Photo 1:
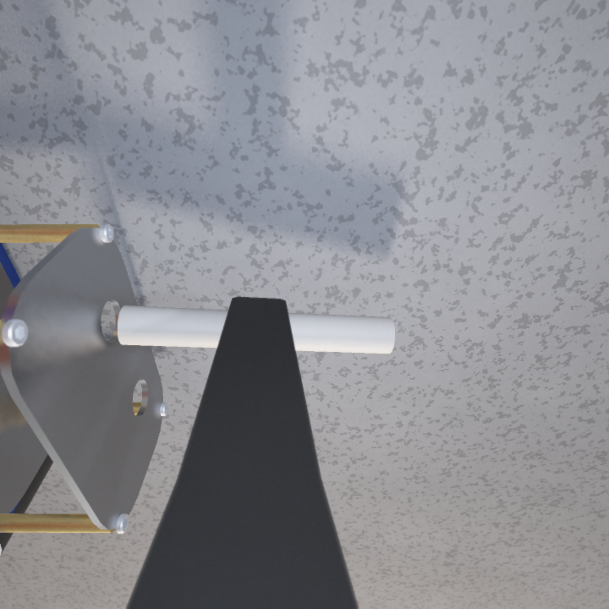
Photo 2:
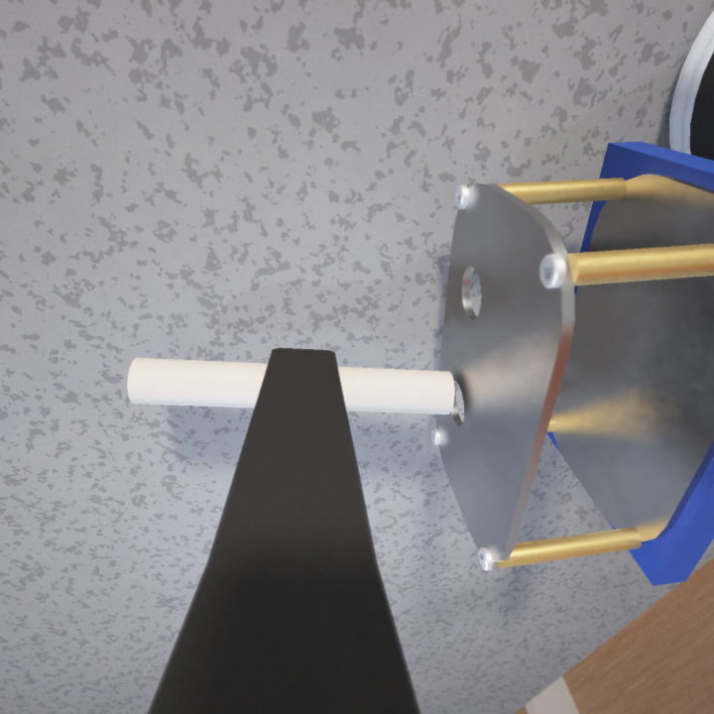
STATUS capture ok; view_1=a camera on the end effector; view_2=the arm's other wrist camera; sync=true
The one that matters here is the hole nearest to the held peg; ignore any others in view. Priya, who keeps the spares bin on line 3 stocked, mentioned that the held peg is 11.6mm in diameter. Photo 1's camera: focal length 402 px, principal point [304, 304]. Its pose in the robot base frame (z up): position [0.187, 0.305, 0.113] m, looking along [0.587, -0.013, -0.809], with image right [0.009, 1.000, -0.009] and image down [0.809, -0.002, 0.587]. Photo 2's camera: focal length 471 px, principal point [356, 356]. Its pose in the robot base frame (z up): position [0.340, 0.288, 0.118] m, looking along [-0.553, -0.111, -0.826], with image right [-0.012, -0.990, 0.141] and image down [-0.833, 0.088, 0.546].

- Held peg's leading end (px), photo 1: [124, 324]
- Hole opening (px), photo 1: [112, 321]
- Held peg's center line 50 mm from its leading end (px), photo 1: [293, 331]
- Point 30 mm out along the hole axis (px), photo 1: [216, 320]
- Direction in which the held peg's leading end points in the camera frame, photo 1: [-0.99, -0.05, -0.11]
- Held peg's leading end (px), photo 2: [447, 392]
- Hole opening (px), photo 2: [456, 403]
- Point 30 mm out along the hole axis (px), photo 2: [346, 414]
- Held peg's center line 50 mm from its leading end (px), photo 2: [259, 385]
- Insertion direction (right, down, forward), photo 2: [0.99, -0.09, 0.11]
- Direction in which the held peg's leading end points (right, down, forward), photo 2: [0.99, 0.05, 0.11]
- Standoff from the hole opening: 2 mm
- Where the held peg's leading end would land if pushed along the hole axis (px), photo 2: [455, 392]
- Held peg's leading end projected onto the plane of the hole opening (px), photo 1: [116, 325]

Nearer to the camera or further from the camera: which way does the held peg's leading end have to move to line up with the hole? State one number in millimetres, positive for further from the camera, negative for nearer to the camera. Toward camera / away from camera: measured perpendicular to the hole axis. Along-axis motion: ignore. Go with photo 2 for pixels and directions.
+1

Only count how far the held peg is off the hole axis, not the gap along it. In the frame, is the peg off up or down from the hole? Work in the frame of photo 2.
up

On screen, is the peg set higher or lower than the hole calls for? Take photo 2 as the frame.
higher

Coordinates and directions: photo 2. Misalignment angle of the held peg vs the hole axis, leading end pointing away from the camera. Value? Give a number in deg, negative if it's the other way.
+1

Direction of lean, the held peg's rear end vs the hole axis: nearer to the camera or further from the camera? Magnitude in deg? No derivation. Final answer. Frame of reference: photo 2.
Nearer, 1°

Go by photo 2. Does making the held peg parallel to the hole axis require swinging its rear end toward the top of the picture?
No

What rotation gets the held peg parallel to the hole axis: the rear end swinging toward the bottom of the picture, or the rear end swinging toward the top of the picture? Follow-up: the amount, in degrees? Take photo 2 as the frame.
Down, 8°

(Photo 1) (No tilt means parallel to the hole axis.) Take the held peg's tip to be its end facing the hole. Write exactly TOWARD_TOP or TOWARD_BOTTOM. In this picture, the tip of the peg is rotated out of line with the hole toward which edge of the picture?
TOWARD_TOP

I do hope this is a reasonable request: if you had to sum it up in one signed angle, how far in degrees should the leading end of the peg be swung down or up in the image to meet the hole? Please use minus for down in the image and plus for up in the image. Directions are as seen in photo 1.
-2°
